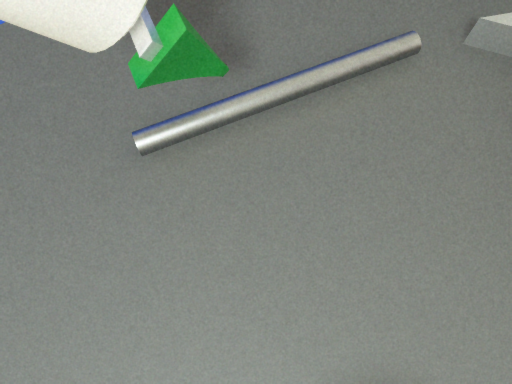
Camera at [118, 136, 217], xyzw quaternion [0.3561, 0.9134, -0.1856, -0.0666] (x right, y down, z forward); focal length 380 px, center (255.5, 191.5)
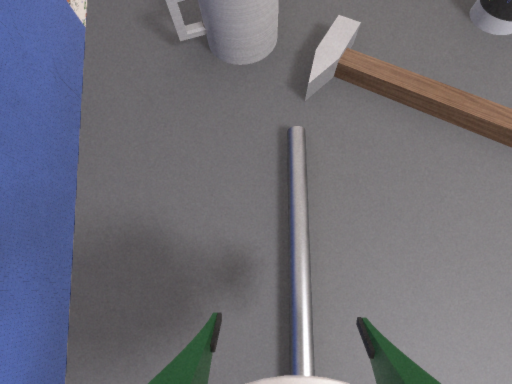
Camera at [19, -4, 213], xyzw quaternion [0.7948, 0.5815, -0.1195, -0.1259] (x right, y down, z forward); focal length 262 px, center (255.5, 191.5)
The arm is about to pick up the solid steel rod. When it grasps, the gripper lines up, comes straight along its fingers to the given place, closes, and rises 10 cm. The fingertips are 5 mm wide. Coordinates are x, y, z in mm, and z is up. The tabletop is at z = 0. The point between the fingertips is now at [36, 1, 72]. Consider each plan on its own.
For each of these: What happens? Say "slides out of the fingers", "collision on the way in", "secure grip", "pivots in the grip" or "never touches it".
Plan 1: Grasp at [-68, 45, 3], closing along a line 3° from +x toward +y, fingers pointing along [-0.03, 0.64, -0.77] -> collision on the way in
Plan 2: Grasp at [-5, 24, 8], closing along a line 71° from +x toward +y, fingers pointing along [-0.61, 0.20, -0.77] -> secure grip
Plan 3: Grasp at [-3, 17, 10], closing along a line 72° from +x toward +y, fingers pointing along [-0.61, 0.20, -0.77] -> secure grip
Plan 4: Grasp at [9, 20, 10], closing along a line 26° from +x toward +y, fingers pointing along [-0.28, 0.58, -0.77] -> slides out of the fingers
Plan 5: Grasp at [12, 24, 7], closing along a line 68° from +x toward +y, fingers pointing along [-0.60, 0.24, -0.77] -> secure grip
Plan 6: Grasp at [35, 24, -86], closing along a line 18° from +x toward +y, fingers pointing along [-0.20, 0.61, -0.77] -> collision on the way in
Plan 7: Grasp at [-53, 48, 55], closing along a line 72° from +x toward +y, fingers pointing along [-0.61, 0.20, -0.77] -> never touches it
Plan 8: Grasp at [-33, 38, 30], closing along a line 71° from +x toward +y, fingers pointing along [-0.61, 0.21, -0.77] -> never touches it
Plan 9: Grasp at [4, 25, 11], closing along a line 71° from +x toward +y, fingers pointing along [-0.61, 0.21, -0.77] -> secure grip
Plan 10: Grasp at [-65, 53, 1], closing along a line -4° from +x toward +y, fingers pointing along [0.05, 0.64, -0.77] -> collision on the way in
